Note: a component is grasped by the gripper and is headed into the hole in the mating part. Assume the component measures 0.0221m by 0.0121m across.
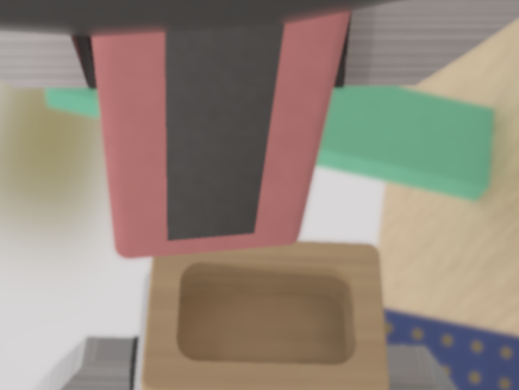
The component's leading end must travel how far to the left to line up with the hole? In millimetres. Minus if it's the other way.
-9.6
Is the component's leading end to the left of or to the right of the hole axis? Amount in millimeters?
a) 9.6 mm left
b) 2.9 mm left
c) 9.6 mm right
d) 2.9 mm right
a
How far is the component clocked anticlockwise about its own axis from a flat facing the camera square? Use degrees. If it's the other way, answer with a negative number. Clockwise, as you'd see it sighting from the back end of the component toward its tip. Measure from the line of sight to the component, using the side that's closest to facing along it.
8
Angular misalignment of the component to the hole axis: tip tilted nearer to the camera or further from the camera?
further
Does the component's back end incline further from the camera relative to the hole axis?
no
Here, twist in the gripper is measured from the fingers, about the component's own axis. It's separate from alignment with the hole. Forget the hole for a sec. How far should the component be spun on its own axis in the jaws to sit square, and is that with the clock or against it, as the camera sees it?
8 degrees with the clock
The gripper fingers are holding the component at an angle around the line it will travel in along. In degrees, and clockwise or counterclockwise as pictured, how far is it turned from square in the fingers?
8 degrees, counterclockwise
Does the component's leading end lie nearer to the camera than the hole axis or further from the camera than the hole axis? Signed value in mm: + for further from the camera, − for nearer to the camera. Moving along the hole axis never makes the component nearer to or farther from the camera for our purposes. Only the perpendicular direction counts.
0.8
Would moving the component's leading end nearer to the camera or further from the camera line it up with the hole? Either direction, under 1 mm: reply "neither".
neither
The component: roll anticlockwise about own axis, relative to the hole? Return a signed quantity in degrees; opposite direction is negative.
8
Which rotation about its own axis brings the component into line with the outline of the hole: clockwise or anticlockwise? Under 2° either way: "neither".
clockwise
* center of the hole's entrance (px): (267, 311)
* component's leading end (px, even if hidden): (205, 211)
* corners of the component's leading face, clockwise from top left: (121, 183), (279, 171), (290, 240), (125, 254)
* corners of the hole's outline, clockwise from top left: (181, 260), (352, 267), (357, 365), (174, 360)
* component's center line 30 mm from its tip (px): (213, 64)
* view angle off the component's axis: 28°
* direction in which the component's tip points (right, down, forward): [-0.11, 0.58, 0.81]
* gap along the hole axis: 24.2 mm
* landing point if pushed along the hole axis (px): (200, 299)
